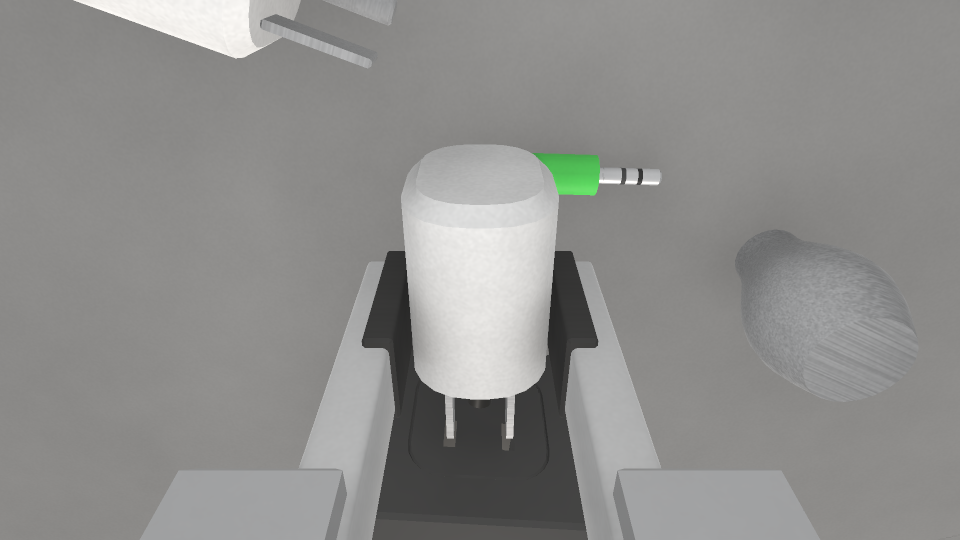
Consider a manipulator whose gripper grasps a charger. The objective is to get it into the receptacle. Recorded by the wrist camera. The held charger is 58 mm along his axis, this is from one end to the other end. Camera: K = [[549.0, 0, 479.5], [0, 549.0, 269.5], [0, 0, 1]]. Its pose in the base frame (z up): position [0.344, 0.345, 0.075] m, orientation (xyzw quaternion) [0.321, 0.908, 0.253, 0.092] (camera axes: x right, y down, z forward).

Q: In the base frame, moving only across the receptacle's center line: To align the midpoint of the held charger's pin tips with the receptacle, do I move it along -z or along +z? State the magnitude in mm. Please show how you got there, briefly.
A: Move right ≈ 0.0 mm, along [-0.72, 0.69, 0.08]
Move to the far side ≈ -0.4 mm, along [-0.06, 0.06, -1.00]
z: 0.0 × 0.08 + -0.4 × -1.0 = 0.4 mm
Answer: +z, 0.4 mm

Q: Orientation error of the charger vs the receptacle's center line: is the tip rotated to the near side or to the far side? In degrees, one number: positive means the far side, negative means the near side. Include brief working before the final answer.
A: Tip at (480, 411)
50 mm back along its center line: (480, 211)
If it were straight, that would be at (503, 212)
The difference has a component of 1.1 px to the near side
At about 2.37 px/mm, that's 1.1 / 2.37 = 0.5 mm
Its tail end leans asin(0.5 / 50) = 1° that way, so its tip points to the far side
Answer: 1

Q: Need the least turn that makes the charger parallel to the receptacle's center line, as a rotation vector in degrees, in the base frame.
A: [0, 0, -5]

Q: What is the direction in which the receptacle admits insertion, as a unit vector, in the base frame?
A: [0.69, 0.72, 0.00]

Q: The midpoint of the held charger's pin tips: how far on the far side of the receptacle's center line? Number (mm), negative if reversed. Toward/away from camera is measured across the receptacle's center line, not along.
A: 0.4

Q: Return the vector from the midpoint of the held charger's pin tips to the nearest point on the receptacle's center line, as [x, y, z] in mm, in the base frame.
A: [0.0, 0.0, 0.4]

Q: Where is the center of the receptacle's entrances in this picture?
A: (479, 417)

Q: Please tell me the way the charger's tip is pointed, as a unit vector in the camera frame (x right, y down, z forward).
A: [0.00, 0.85, 0.52]

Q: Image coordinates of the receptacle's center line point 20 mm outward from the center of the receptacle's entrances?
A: (487, 349)

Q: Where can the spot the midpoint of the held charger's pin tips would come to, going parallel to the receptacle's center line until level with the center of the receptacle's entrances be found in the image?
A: (479, 416)
